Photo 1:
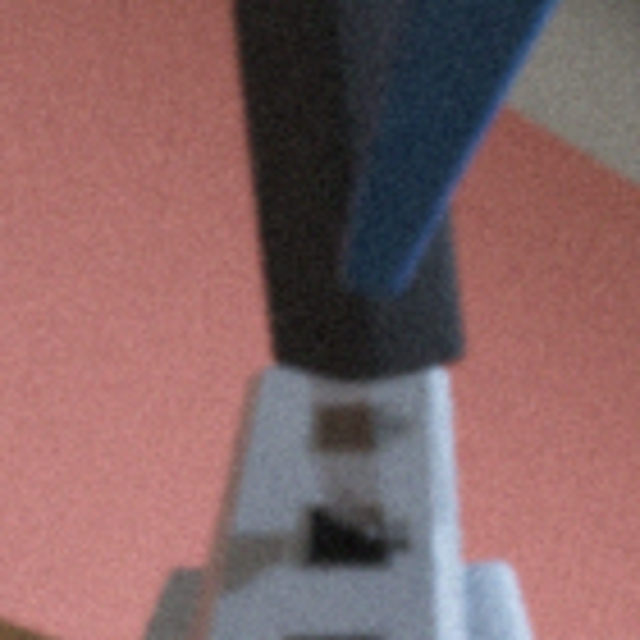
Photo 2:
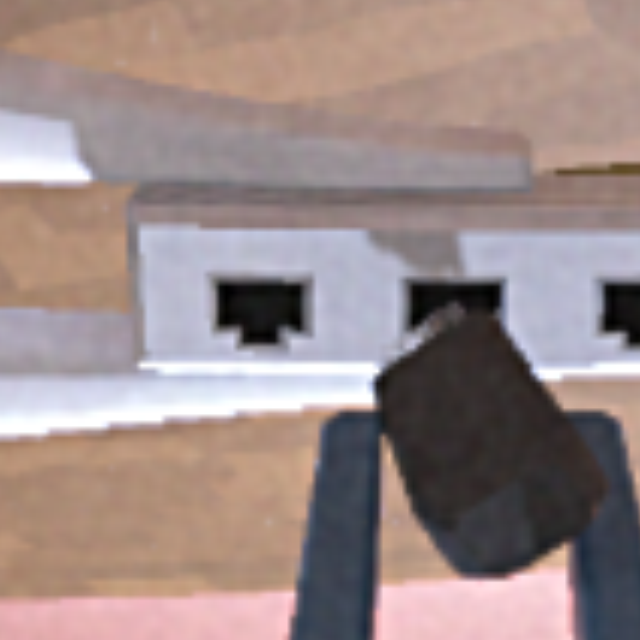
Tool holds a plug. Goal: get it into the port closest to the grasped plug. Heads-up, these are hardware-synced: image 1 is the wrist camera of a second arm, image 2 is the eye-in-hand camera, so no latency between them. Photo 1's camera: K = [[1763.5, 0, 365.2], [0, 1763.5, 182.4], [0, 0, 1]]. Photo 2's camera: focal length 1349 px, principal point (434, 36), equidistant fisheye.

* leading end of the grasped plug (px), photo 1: (385, 522)
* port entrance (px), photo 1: (343, 535)
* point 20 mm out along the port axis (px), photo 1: (337, 334)
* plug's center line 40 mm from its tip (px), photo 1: (337, 89)
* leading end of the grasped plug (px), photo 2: (431, 344)
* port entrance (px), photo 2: (454, 308)
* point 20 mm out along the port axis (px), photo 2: (456, 370)
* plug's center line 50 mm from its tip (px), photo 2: (514, 503)
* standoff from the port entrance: 3 mm
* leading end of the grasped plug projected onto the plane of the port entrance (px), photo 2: (431, 336)
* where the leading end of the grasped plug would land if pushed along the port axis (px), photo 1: (386, 548)

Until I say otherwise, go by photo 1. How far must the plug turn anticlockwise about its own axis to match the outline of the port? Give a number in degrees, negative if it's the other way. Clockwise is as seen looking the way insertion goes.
-32

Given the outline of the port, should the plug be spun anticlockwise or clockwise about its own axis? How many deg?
clockwise, 32°

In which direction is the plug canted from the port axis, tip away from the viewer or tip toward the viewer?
toward

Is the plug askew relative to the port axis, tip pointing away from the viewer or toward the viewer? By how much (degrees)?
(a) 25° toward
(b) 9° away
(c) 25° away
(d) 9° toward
d

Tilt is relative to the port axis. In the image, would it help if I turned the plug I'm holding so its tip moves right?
No

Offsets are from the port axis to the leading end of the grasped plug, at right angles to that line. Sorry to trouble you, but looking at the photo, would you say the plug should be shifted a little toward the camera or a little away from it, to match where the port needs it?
away

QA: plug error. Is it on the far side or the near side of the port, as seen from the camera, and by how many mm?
Near side, 3 mm
